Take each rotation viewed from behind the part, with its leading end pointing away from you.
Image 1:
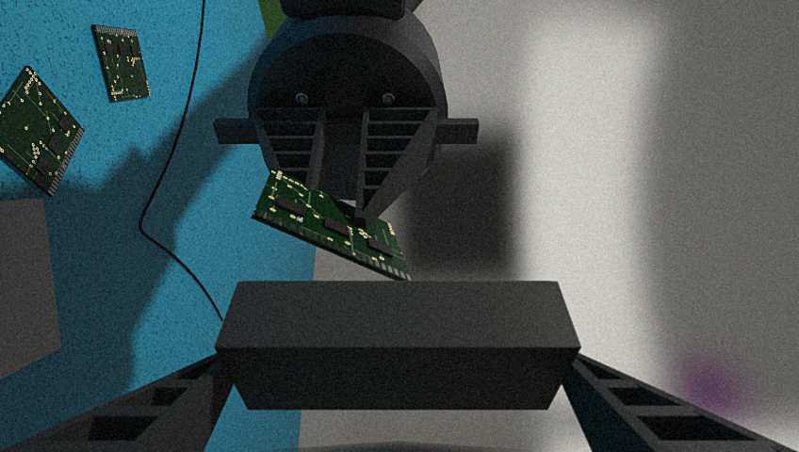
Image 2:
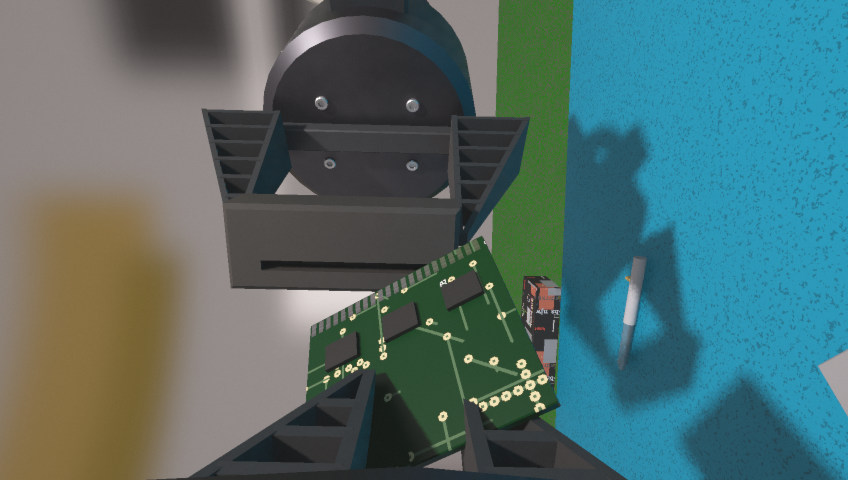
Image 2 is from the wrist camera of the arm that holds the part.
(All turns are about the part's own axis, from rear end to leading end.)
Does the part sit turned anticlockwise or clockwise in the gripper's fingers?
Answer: Anticlockwise
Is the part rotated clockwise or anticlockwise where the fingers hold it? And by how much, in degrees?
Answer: Anticlockwise, 30°
